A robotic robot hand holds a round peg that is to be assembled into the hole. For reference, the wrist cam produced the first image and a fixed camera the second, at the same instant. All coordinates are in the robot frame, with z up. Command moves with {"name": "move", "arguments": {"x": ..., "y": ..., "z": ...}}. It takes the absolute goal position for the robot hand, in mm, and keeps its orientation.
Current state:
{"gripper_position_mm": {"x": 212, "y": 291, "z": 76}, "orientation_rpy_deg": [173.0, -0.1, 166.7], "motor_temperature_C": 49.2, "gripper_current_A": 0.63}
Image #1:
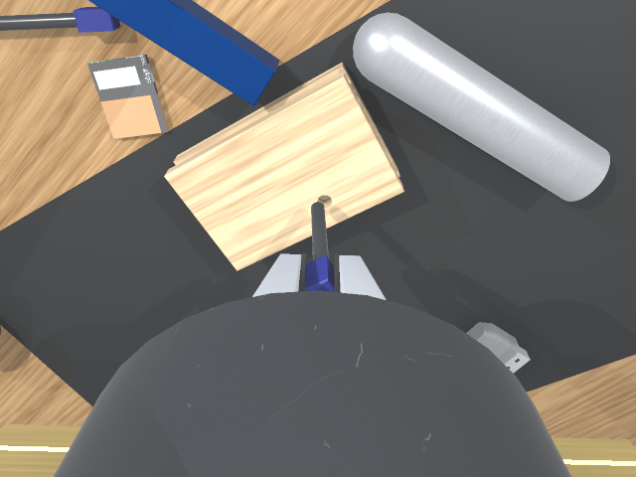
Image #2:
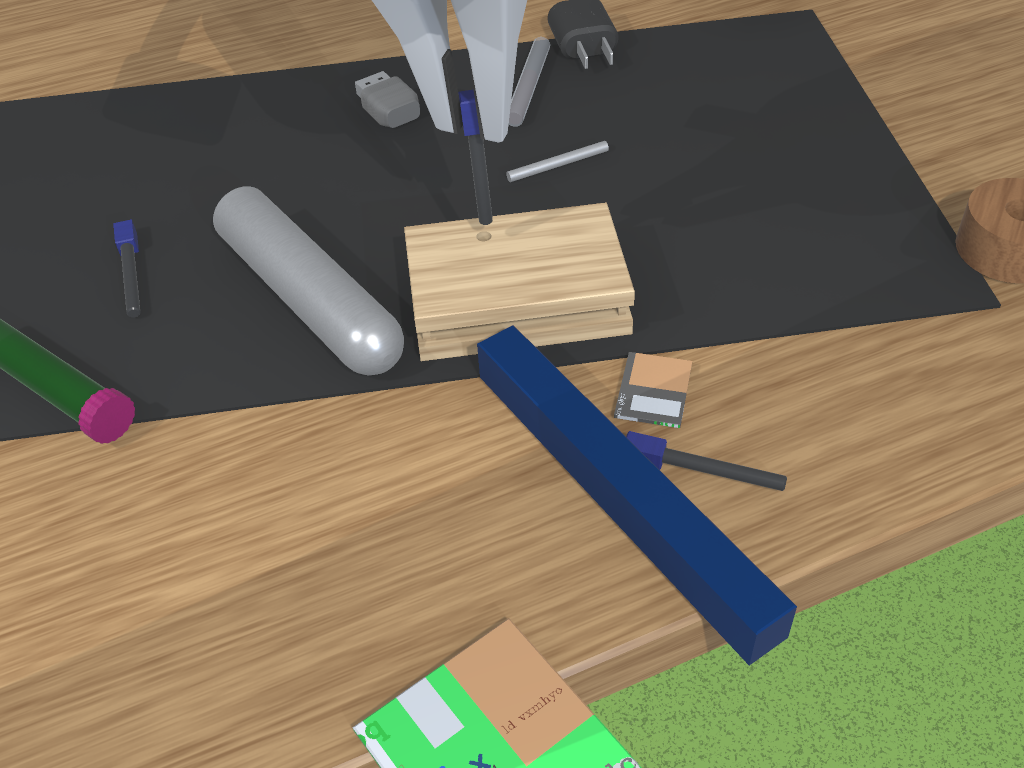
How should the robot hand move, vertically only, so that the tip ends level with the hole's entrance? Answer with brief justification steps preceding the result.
Now at {"x": 212, "y": 291, "z": 76}
Move by {"x": 0, "y": 0, "z": -10}
x: 212 + 0 = 212
y: 291 + 0 = 291
z: 76 - 10 = 66
So: {"name": "move", "arguments": {"x": 212, "y": 291, "z": 66}}
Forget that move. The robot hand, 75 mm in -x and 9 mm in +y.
{"name": "move", "arguments": {"x": 137, "y": 300, "z": 76}}
